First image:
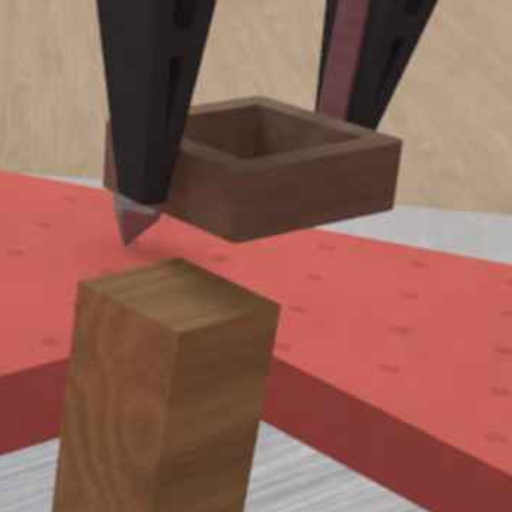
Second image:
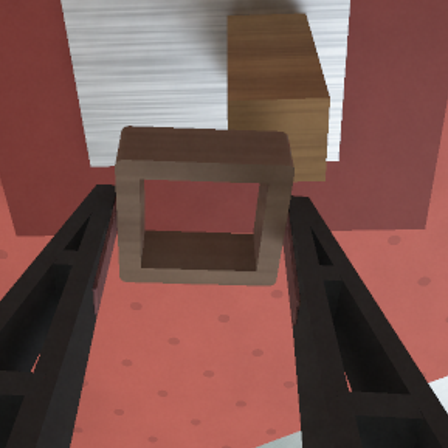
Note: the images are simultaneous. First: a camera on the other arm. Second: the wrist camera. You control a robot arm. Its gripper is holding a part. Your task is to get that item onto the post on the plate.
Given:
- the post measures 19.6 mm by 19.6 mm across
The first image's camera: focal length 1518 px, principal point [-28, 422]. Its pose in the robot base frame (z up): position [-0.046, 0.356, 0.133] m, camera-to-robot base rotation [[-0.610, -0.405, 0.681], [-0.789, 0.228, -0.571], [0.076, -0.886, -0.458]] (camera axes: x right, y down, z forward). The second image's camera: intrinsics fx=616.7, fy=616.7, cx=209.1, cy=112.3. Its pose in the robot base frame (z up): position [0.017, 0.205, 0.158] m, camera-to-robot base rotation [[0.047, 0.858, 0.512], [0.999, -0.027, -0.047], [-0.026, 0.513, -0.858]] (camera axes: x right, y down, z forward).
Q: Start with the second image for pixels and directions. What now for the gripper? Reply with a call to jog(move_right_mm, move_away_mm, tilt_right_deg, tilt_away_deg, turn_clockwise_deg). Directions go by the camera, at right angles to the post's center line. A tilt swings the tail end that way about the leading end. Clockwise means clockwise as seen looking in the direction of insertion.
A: jog(14.9, -3.9, -2, -4, -6)
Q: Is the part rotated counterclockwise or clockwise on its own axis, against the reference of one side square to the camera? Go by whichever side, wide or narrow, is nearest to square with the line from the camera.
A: clockwise
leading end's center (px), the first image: [245, 198]
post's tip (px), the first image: [179, 292]
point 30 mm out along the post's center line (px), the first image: [212, 73]
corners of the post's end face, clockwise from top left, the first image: [78, 280], [179, 256], [281, 304], [178, 332]
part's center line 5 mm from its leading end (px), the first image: [248, 163]
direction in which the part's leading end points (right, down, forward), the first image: [-0.01, 0.90, 0.43]
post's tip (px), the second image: [277, 142]
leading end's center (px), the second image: [201, 191]
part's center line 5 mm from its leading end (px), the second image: [201, 209]
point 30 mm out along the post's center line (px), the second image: [291, 249]
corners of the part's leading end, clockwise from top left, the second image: [121, 124], [289, 130], [270, 248], [125, 243]
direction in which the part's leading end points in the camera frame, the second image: [-0.01, -0.56, 0.83]
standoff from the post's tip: 10.0 mm
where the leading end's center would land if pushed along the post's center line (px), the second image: [203, 160]
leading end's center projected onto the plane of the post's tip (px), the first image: [234, 264]
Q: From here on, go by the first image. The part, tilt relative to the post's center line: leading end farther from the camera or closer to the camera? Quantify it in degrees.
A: closer, 1°
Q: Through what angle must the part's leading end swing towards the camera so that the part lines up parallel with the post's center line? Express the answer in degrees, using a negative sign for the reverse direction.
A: -1
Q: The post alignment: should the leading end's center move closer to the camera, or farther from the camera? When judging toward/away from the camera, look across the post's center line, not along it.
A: closer
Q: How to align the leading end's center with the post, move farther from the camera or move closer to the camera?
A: closer
